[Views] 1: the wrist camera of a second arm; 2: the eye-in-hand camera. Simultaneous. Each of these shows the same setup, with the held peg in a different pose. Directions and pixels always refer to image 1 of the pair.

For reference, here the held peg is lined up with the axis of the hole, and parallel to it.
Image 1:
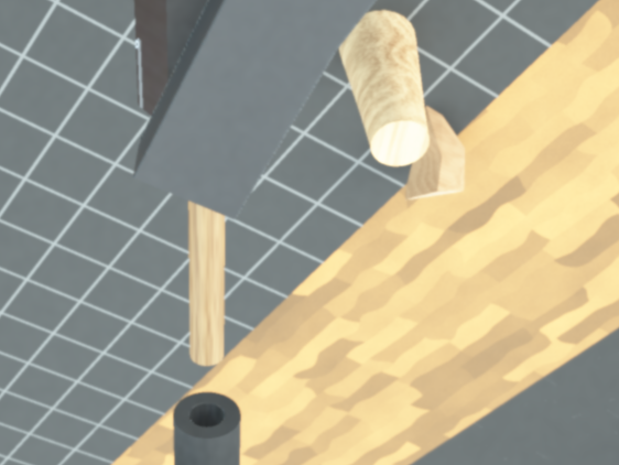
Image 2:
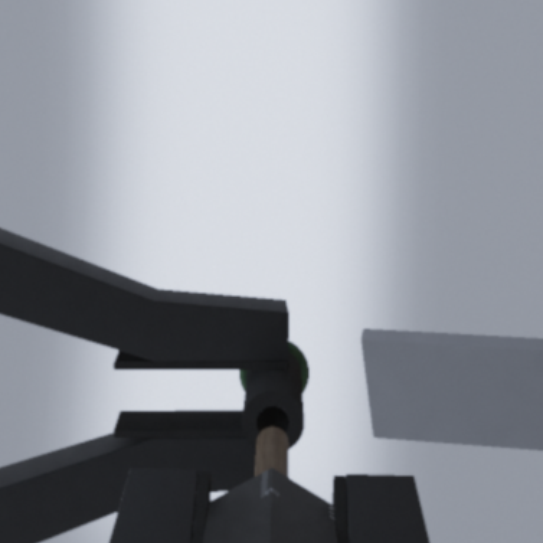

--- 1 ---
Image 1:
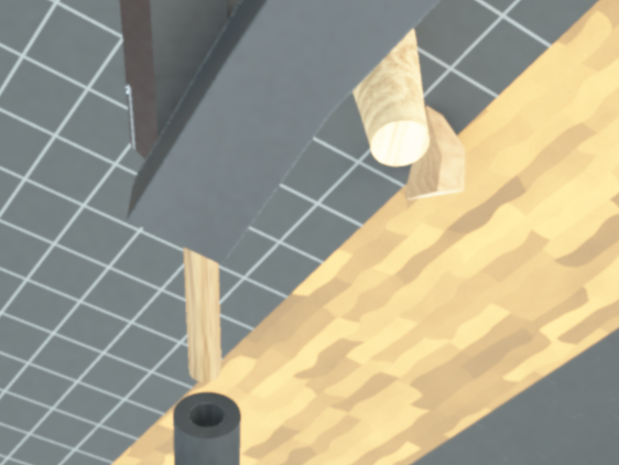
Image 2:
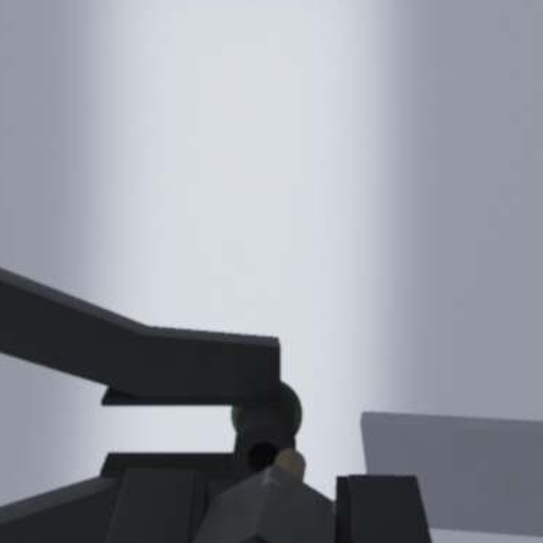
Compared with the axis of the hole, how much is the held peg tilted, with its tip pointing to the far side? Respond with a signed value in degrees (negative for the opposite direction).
3
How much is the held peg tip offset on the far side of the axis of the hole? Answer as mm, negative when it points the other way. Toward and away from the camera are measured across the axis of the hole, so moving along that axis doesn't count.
4.0
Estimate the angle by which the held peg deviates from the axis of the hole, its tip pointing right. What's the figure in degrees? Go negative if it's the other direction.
1
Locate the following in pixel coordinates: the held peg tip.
(205, 370)
